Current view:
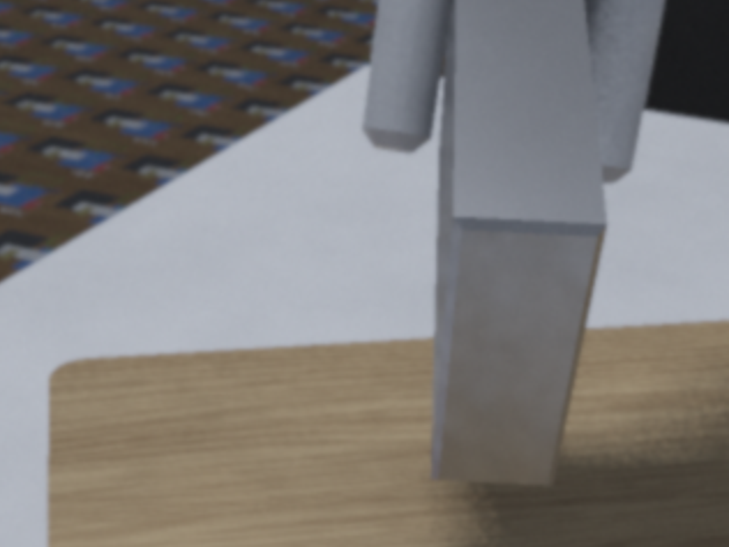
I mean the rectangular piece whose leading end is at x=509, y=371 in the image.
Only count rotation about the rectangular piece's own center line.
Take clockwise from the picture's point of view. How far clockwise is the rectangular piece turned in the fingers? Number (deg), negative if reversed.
-7
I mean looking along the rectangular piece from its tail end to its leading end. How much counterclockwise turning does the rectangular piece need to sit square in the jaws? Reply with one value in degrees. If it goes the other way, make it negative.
7
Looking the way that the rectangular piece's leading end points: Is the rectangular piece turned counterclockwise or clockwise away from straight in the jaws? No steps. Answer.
Clockwise
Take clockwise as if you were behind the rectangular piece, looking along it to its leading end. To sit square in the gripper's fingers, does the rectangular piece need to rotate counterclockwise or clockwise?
Counterclockwise
